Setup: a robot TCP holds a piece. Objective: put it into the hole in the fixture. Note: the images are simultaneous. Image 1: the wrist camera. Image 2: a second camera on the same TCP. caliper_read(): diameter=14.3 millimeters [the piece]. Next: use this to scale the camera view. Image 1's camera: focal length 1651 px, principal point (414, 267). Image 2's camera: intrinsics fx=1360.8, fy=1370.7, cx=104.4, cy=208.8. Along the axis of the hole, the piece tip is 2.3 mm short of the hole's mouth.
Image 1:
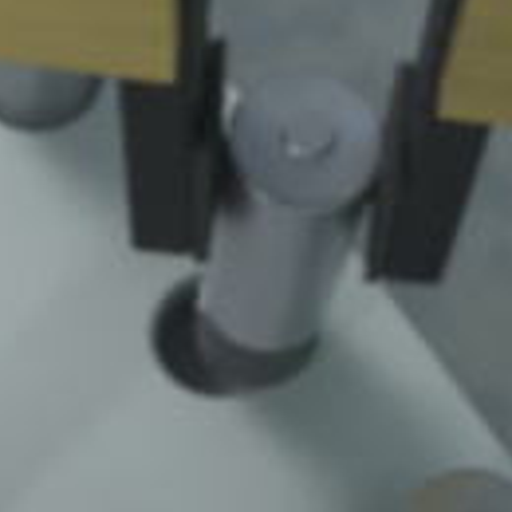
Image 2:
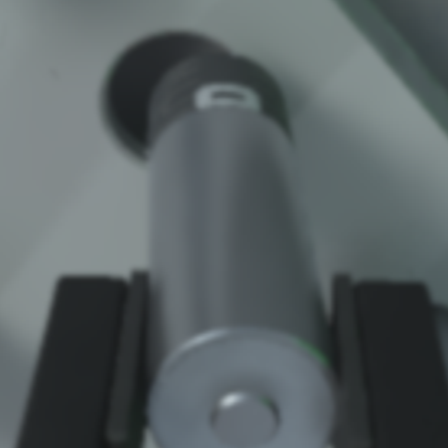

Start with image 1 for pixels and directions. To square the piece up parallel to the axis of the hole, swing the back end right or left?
Left
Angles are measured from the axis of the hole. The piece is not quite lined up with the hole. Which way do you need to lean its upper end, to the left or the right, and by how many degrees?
To the left, 3°
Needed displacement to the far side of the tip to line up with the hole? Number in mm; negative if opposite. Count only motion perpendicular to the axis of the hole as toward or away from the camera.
0.3
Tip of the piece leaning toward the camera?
No
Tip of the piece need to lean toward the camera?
Yes
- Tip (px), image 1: (257, 330)
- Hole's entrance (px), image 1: (220, 333)
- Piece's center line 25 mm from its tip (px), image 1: (278, 246)
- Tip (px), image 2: (217, 114)
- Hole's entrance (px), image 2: (177, 105)
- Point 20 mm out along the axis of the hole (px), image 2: (167, 190)
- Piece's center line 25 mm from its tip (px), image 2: (228, 236)
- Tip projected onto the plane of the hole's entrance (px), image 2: (217, 105)
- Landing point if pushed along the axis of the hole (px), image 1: (256, 337)
